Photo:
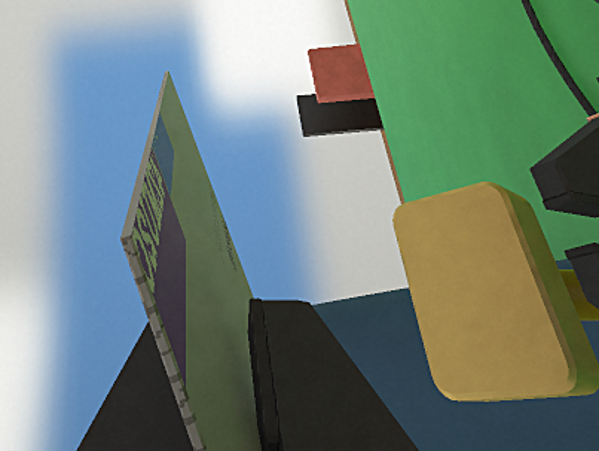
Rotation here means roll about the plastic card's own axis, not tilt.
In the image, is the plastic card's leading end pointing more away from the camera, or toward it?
Away

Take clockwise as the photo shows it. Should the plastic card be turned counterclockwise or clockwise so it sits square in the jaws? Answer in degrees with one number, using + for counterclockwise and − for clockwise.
-21

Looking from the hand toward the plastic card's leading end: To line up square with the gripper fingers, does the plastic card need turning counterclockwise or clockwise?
Clockwise
